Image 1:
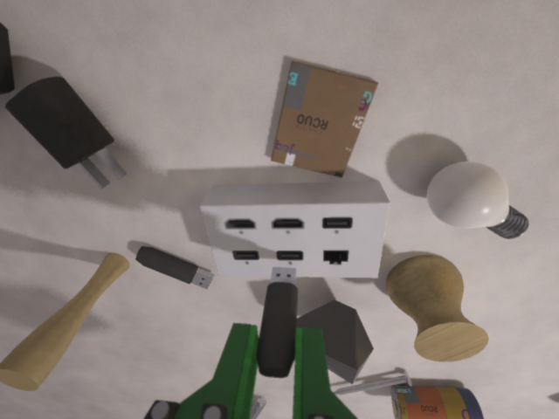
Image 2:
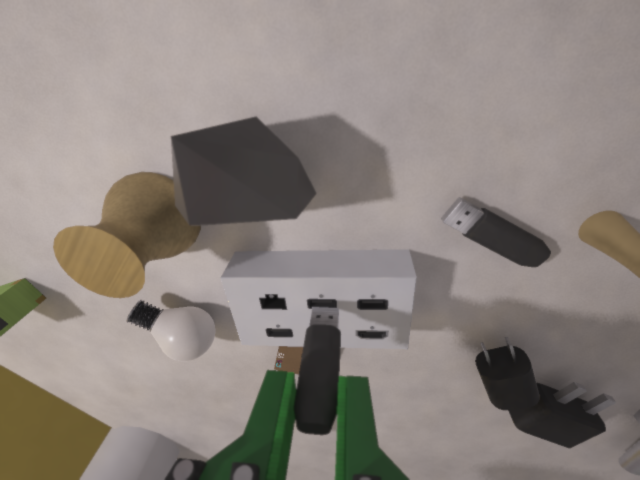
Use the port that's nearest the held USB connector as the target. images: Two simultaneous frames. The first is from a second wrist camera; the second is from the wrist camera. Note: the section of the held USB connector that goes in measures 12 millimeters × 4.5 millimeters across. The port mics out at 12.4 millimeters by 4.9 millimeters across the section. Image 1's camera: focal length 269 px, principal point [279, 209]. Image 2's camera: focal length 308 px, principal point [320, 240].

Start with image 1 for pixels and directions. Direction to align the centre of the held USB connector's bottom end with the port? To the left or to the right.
Right
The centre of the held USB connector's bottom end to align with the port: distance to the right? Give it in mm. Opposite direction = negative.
2
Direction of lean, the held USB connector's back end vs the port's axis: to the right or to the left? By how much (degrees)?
0.0 degrees
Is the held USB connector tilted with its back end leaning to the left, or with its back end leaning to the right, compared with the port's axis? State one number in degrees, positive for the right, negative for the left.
0.0
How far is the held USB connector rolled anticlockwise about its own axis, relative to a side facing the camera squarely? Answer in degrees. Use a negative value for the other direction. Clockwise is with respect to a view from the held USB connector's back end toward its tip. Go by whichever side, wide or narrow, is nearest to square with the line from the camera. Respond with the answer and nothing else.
4.8
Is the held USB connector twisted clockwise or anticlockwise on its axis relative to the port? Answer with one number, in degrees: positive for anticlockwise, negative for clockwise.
-3.3
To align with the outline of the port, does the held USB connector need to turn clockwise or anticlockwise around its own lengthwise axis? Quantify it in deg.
3.3 degrees anticlockwise
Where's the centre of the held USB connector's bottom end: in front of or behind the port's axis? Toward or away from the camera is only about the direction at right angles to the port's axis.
Behind
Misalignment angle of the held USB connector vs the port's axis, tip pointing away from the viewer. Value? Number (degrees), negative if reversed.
0.2
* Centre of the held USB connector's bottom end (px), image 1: [284, 270]
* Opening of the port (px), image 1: [289, 255]
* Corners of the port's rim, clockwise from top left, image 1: [277, 252], [301, 252], [301, 259], [278, 259]
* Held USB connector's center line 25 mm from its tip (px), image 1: [280, 312]
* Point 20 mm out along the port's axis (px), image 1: [287, 284]
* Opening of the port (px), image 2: [321, 304]
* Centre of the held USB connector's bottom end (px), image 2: [325, 310]
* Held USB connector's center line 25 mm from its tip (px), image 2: [320, 359]
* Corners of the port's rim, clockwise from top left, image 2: [308, 300], [334, 300], [335, 307], [309, 307]
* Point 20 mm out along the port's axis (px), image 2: [317, 338]
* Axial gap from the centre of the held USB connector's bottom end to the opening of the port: 8 mm
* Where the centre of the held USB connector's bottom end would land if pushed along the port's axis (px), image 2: [326, 299]
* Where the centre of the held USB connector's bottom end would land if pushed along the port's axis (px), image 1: [285, 260]
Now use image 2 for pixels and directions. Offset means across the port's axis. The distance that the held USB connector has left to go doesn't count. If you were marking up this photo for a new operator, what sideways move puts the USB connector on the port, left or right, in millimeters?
Left, 2 mm
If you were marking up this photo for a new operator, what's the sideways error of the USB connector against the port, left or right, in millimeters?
Right, 2 mm
